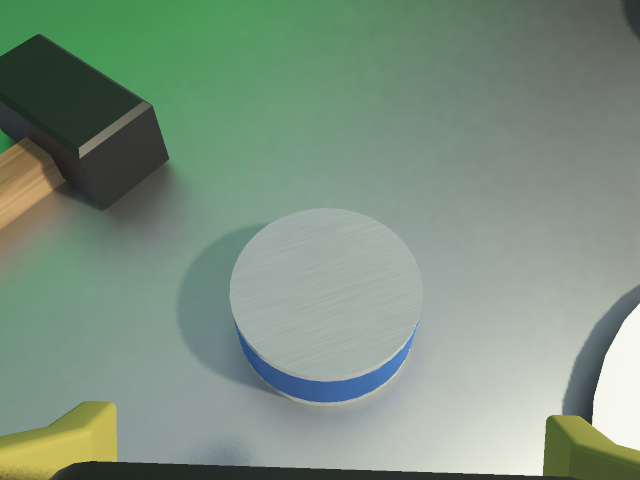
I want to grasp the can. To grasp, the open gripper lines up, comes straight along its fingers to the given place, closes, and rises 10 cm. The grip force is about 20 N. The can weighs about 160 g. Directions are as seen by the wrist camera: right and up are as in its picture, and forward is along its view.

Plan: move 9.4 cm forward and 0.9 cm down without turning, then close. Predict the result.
A finger catches its edge, and pushes it aside.

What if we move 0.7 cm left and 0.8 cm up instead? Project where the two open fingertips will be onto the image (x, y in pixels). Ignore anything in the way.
[90, 412] and [516, 425]

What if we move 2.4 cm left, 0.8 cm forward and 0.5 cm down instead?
[37, 452] and [440, 466]

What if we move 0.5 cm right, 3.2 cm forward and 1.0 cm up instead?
[169, 374] and [520, 385]
